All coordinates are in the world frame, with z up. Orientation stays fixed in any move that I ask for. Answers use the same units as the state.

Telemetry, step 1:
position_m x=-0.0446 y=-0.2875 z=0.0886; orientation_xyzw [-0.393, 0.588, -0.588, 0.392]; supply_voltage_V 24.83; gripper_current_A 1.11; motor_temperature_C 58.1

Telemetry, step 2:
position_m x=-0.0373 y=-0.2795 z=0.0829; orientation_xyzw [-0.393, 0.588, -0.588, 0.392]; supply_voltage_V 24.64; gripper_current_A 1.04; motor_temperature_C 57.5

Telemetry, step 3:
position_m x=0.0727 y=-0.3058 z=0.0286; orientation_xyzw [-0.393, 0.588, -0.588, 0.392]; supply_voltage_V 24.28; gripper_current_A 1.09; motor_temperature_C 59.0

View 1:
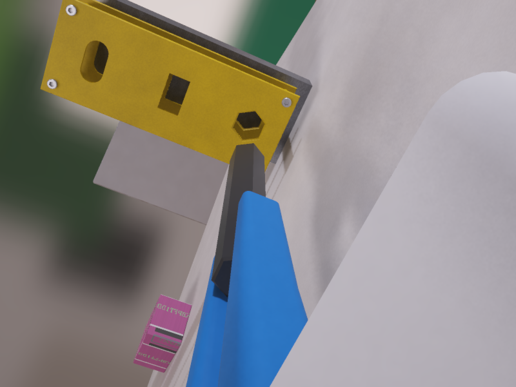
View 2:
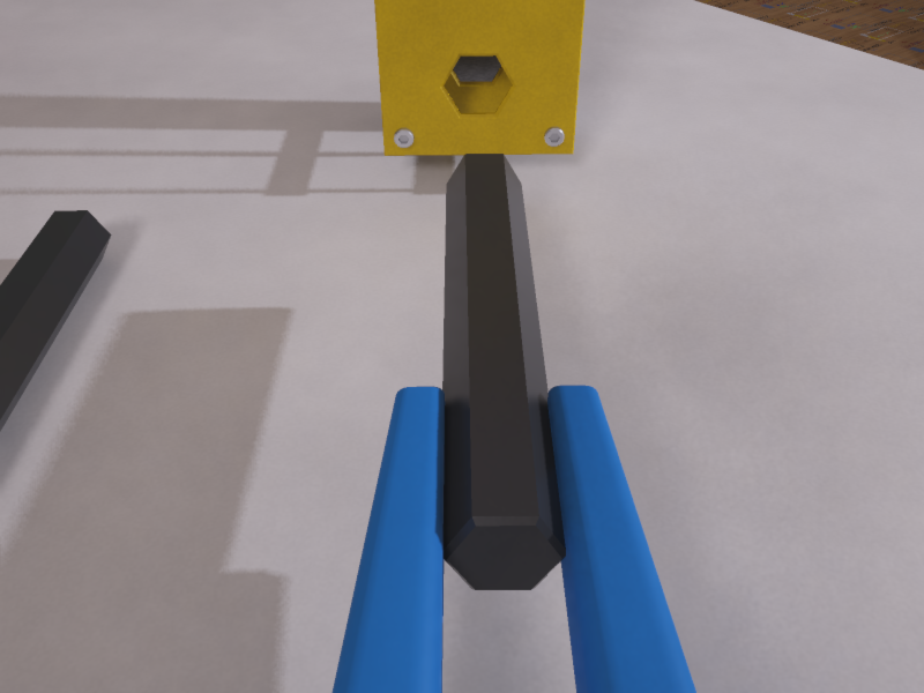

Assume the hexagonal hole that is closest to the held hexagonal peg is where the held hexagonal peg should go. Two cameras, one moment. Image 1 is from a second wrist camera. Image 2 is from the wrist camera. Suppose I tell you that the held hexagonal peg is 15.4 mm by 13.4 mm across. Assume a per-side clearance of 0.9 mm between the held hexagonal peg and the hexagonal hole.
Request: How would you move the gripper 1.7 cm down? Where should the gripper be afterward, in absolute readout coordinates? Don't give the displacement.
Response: x=0.0727 y=-0.3058 z=0.0116
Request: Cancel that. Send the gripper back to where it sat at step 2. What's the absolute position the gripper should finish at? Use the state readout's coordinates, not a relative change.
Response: x=-0.0373 y=-0.2795 z=0.0829
